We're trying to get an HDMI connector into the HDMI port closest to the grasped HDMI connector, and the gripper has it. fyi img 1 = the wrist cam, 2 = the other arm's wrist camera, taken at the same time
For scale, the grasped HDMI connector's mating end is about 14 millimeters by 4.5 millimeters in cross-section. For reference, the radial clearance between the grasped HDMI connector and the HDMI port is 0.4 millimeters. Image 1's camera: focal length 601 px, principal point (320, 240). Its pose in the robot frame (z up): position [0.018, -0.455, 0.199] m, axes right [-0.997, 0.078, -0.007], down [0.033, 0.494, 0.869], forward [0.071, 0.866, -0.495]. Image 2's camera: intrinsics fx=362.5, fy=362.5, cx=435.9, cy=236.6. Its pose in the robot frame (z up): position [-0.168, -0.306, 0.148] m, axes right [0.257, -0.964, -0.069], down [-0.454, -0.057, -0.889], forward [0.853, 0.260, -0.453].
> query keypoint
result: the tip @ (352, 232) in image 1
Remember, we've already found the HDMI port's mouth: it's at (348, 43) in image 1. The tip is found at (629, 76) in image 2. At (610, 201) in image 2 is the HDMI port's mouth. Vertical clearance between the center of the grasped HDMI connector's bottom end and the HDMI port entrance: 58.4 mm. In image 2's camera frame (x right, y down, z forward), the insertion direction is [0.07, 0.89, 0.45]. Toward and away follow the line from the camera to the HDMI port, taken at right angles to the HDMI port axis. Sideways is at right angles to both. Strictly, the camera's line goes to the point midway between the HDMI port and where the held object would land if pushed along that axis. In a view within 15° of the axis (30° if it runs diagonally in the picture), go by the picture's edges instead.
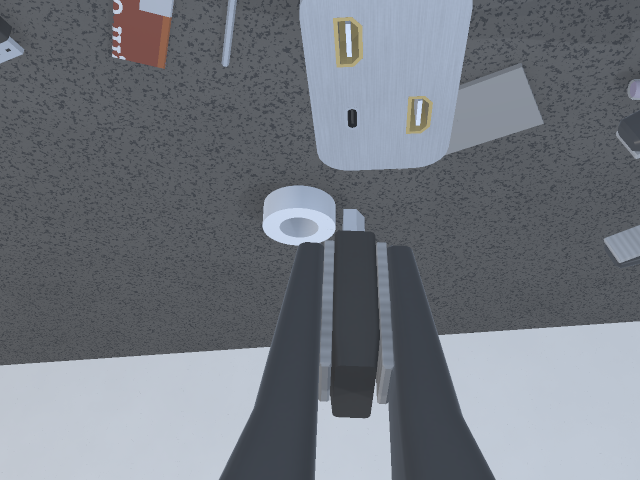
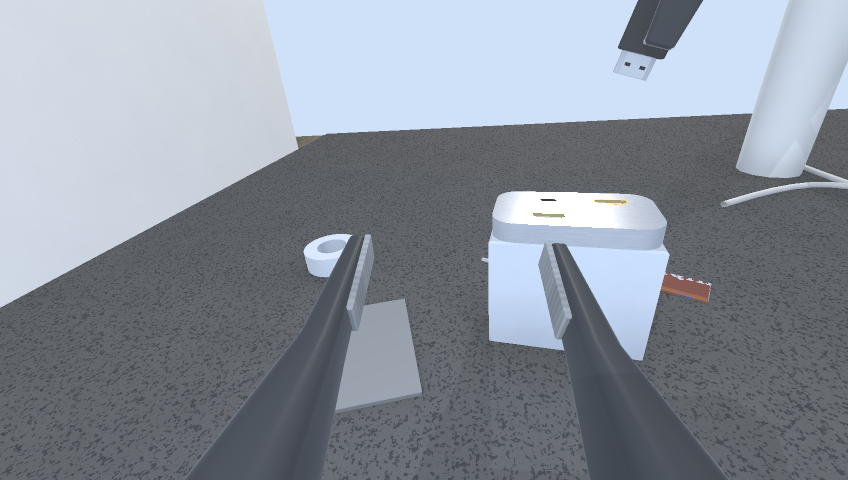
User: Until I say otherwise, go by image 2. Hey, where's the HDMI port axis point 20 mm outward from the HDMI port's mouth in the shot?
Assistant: (616, 163)
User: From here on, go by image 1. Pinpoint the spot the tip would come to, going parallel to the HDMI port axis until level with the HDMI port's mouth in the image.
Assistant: (348, 43)
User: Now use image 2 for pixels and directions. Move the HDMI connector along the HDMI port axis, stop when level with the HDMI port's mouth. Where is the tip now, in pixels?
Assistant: (609, 201)
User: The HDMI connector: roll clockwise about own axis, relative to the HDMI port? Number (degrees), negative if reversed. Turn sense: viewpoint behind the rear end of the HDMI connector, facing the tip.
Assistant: 5
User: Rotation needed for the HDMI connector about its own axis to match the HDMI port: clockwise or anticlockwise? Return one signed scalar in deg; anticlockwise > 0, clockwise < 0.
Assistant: 5
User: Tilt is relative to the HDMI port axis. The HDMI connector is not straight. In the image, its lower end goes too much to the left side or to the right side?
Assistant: left
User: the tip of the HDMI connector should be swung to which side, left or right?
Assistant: right
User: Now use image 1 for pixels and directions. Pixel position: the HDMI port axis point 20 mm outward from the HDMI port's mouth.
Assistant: (350, 99)
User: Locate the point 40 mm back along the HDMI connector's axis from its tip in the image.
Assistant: (353, 391)
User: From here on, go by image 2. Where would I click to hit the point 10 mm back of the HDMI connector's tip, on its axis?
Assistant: (641, 51)
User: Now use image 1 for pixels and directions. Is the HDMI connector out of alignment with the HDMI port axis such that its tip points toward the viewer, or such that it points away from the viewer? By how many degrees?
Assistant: Away, 17°
